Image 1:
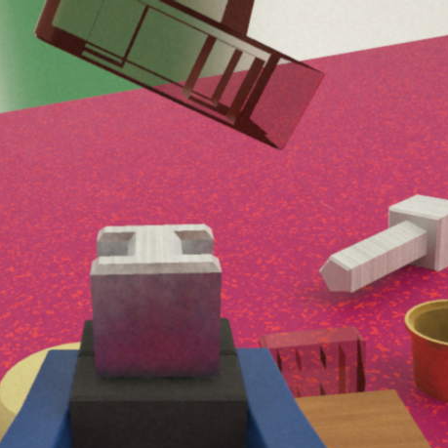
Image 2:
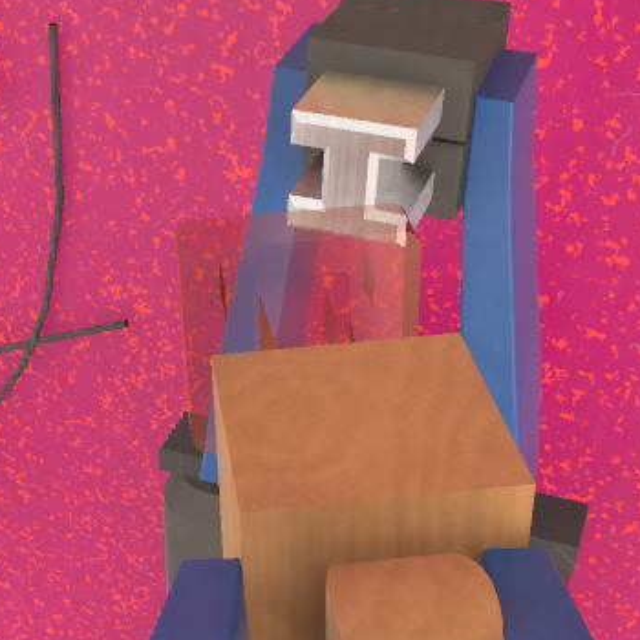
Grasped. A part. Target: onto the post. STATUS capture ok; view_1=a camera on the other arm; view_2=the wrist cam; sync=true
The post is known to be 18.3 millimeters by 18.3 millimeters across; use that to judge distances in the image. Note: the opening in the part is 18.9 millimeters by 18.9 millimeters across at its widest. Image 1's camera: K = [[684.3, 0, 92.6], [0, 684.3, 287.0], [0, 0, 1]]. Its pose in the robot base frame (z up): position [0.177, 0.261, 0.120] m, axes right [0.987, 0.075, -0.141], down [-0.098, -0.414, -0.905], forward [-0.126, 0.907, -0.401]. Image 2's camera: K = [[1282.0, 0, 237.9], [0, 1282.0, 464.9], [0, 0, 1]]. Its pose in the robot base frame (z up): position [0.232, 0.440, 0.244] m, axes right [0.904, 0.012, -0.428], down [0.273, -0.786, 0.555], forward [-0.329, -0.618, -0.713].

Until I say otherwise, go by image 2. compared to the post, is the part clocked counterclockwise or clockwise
counterclockwise
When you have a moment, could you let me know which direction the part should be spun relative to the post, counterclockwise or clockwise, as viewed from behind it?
Clockwise
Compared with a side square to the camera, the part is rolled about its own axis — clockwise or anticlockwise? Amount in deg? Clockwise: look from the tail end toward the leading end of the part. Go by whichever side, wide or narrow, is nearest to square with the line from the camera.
clockwise, 14°
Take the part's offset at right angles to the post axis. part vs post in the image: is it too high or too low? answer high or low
low
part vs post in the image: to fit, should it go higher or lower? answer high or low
high
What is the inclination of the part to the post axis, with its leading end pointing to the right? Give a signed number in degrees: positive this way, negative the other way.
-27
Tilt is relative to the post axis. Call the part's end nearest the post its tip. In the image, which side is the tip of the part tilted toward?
Left
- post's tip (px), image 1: [154, 242]
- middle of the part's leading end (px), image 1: [153, 80]
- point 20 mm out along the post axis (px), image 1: [152, 107]
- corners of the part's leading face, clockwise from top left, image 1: [30, 36], [51, 24], [237, 110], [287, 154]
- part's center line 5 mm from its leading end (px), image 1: [171, 41]
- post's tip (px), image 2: [347, 182]
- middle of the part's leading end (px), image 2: [292, 314]
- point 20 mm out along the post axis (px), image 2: [304, 244]
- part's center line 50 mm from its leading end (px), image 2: [363, 551]
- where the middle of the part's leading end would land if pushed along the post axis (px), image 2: [344, 233]
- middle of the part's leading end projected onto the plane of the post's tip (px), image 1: [156, 262]
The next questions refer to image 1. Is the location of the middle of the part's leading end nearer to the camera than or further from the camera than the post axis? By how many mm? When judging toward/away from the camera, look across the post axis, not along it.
nearer, 8.0 mm
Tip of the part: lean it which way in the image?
Right
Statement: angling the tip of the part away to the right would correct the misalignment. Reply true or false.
true
